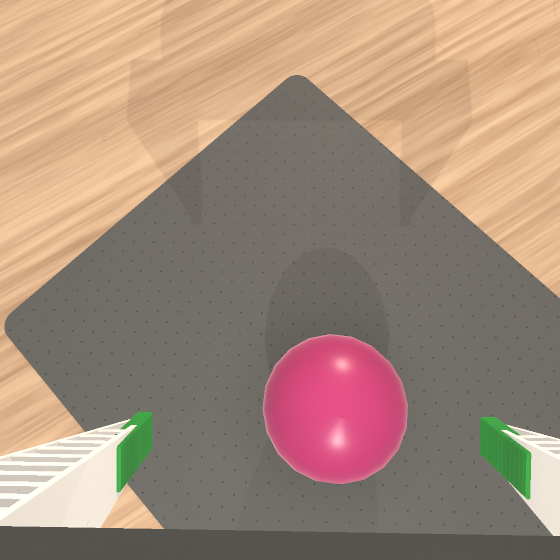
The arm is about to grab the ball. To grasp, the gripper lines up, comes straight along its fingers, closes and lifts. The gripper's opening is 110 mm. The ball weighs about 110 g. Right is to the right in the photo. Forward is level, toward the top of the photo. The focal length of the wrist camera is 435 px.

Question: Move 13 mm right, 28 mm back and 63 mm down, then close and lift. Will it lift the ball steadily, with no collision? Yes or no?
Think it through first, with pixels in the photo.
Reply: Open fingertips: (218, 480) and (456, 484)
Their height above the table: 42 mm
Way in: clear.
The fingers overlap it by 8 mm from their tips.
They meet a corner or a slope.
That's too steep for friction to hold.
Answer: No

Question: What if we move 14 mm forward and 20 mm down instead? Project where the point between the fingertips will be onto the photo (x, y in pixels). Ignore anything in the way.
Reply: (311, 389)

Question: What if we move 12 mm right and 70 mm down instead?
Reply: (330, 417)
